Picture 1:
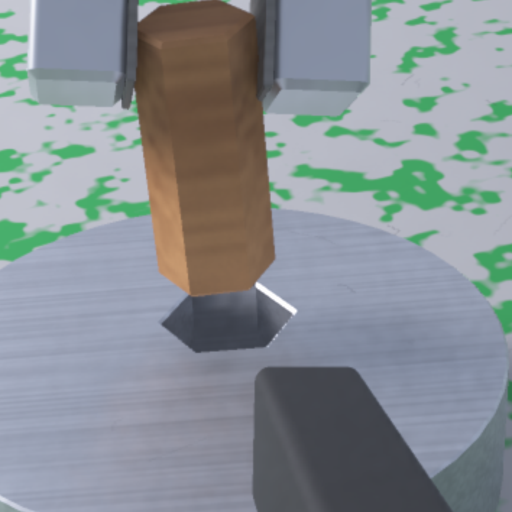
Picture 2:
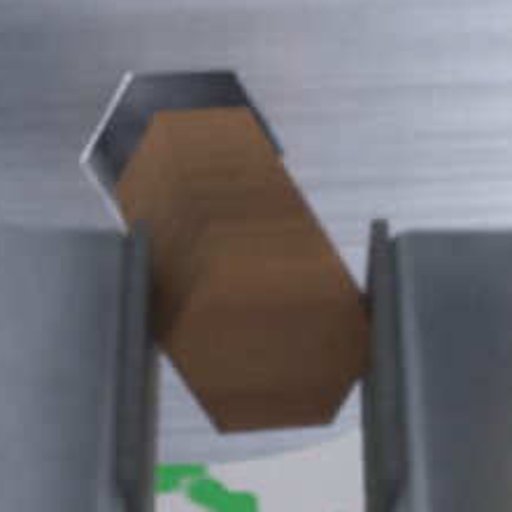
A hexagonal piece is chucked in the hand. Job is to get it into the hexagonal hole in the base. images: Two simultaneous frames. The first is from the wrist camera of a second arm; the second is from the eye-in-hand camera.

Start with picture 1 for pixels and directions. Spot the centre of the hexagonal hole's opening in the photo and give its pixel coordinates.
(227, 316)
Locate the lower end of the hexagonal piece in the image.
(217, 269)
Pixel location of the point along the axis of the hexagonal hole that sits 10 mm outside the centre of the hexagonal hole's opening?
(223, 253)
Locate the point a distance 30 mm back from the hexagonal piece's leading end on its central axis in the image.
(195, 62)
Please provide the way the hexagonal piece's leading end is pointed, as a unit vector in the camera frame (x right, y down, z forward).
[0.13, 0.85, 0.52]
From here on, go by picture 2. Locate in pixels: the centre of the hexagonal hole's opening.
(184, 157)
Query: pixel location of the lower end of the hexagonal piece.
(202, 182)
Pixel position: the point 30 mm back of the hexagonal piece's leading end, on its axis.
(262, 313)
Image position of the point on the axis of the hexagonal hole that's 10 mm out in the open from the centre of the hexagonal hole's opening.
(195, 191)
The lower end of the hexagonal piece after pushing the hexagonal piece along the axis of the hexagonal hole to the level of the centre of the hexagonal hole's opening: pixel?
(193, 157)
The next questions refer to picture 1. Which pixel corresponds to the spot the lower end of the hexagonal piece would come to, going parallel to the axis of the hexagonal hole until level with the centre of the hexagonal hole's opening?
(220, 316)
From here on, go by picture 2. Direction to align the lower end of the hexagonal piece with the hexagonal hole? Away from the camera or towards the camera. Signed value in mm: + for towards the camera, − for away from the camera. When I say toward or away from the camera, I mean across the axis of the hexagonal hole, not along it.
0.3
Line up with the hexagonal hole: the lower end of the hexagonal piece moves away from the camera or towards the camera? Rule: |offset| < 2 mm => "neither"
neither
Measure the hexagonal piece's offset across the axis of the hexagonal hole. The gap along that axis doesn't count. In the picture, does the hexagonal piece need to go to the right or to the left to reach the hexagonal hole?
It needs to go to the left.
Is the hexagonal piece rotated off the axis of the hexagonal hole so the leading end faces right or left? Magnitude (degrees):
left, 2°
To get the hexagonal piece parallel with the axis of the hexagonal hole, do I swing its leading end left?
no
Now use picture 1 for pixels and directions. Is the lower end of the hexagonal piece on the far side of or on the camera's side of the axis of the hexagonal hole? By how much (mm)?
0.0 mm
